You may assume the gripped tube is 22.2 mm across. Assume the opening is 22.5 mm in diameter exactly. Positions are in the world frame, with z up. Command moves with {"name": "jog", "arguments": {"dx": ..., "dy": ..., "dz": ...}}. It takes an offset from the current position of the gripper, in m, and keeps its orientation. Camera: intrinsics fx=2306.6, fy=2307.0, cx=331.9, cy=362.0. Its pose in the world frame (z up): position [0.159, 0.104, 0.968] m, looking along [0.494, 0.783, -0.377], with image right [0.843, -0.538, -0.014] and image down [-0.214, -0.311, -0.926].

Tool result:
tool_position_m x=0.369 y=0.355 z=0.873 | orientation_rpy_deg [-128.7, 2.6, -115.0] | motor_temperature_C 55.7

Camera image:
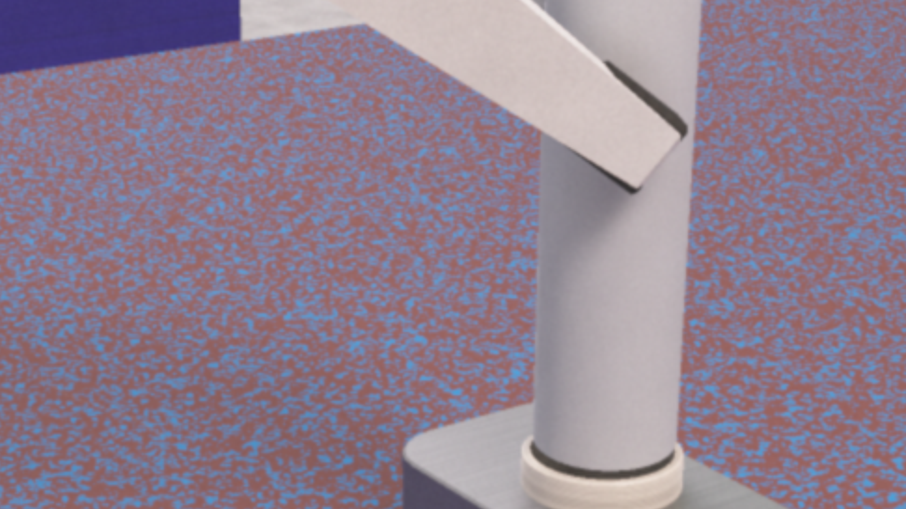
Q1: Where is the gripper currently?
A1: x=0.369 y=0.355 z=0.873
